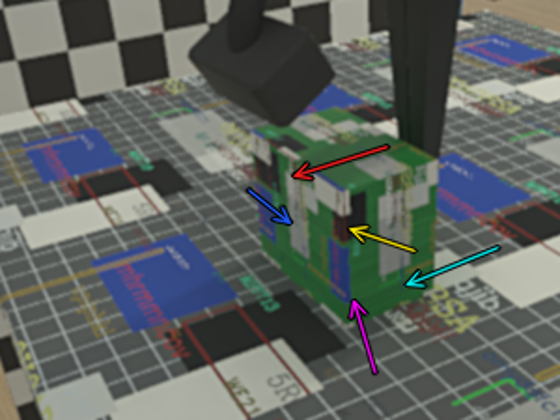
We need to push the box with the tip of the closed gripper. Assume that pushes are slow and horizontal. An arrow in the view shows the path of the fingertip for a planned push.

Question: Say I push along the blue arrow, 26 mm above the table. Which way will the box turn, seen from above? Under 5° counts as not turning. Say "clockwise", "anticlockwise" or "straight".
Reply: anticlockwise

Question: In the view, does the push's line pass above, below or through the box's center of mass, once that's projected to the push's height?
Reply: Below it

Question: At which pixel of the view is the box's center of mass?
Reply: (341, 211)

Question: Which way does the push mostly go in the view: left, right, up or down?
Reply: right

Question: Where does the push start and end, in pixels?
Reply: From (248, 190) to (289, 222)
